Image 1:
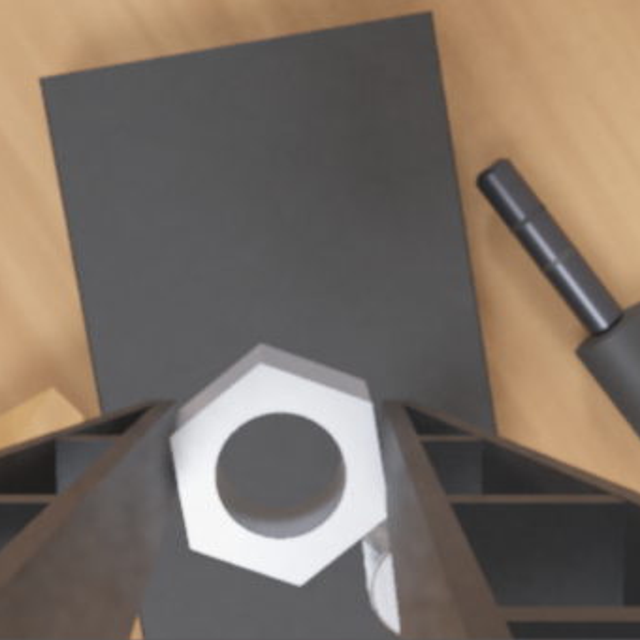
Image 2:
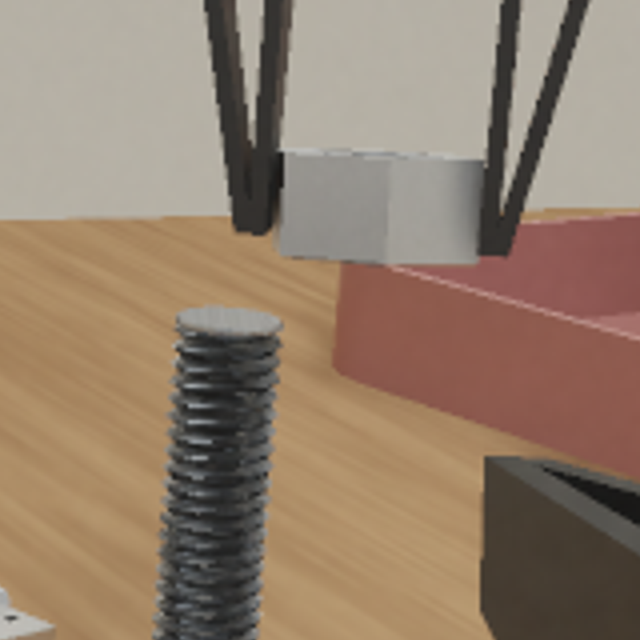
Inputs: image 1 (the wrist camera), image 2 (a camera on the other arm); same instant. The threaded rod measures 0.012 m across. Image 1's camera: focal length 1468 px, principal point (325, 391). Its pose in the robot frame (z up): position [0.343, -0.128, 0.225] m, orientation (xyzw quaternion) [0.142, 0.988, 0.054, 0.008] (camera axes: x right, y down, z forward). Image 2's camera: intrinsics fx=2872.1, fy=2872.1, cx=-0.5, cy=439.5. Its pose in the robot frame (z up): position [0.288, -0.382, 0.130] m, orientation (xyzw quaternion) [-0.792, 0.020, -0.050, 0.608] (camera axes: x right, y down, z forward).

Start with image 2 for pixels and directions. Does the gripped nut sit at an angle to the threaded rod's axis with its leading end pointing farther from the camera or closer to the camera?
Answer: closer
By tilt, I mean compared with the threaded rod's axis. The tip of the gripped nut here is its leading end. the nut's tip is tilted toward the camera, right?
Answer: yes
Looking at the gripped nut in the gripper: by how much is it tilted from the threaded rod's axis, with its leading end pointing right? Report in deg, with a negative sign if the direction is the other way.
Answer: 2
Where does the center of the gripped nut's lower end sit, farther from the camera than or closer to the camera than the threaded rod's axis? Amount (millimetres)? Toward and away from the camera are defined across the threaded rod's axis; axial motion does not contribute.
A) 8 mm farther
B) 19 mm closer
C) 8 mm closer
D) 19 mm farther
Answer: B
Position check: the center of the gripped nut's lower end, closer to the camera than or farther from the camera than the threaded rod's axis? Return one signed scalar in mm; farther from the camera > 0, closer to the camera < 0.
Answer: -19
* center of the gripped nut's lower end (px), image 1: (279, 448)
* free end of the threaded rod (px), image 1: (422, 590)
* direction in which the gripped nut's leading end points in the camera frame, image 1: [-0.04, -0.22, 0.97]
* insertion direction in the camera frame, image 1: [0.00, -0.11, 0.99]
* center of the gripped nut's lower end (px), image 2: (372, 258)
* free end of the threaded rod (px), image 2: (229, 317)
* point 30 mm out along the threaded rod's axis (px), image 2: (250, 35)
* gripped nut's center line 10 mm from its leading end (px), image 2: (378, 156)
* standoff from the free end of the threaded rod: 11 mm
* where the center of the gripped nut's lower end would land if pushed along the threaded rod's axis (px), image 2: (362, 367)
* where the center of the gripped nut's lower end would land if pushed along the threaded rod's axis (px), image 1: (283, 433)
